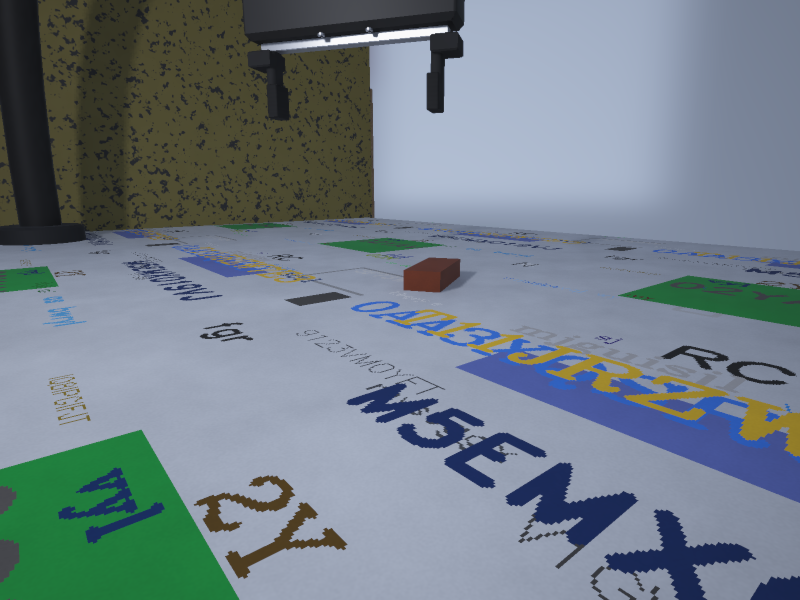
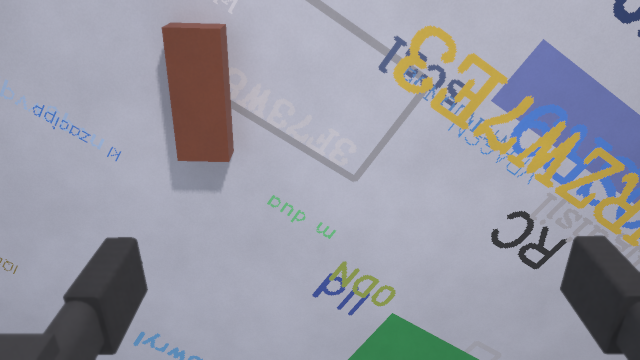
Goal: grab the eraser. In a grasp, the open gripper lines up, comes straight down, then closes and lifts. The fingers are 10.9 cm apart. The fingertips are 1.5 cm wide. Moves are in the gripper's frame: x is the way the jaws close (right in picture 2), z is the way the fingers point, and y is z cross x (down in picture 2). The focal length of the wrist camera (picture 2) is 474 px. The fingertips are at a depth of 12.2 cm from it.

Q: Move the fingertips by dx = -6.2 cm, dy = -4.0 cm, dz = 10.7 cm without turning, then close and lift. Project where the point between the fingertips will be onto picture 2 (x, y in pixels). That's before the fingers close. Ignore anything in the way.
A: [194, 34]

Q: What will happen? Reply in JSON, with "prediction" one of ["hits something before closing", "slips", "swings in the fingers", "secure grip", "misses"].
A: {"prediction": "secure grip"}
